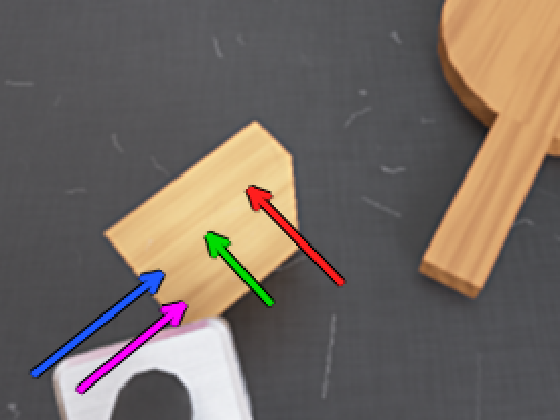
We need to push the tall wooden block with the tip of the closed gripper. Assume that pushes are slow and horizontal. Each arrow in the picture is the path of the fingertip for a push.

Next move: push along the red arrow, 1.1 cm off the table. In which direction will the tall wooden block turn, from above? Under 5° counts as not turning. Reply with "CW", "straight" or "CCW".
CCW
